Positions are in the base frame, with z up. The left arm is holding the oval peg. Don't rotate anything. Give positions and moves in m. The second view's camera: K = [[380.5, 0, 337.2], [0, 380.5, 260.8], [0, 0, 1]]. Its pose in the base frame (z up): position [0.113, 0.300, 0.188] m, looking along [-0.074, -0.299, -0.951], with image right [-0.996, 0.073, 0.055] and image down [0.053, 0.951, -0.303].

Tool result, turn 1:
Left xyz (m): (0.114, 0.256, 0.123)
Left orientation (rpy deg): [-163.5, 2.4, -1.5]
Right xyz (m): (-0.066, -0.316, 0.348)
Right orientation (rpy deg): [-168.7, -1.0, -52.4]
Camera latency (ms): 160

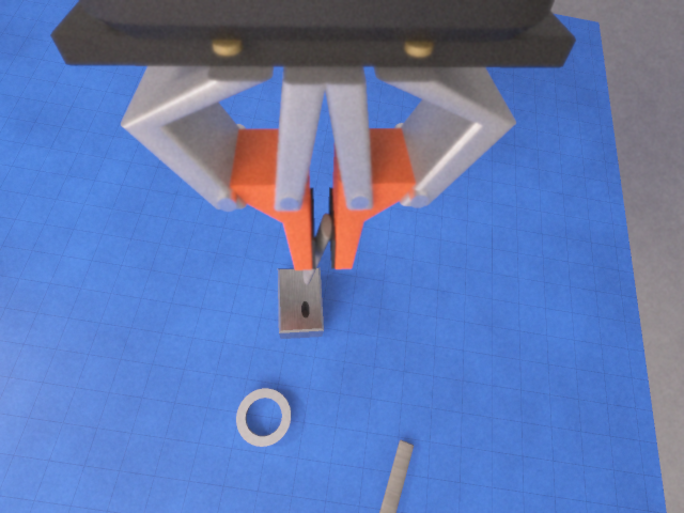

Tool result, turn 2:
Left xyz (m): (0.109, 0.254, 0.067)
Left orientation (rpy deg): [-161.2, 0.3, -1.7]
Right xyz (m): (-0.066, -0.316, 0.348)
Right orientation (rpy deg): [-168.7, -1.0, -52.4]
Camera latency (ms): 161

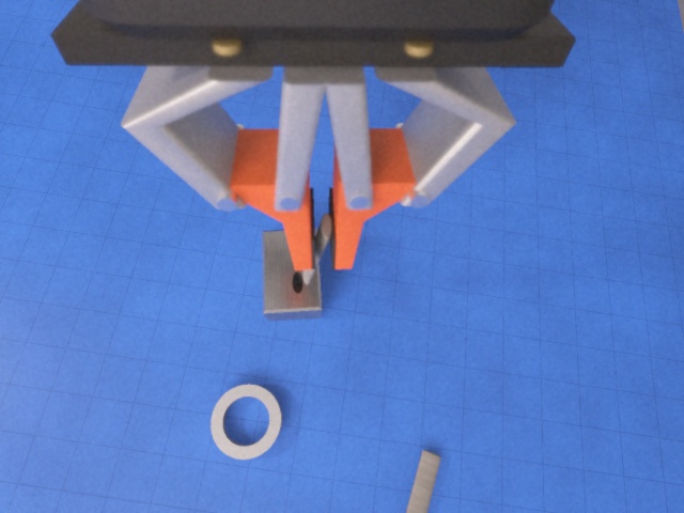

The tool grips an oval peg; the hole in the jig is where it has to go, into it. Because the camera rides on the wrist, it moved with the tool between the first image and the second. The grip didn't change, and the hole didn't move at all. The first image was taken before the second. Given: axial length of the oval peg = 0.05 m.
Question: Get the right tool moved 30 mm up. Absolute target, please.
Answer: (-0.066, -0.316, 0.378)
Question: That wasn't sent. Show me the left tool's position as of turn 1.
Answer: (0.114, 0.256, 0.123)
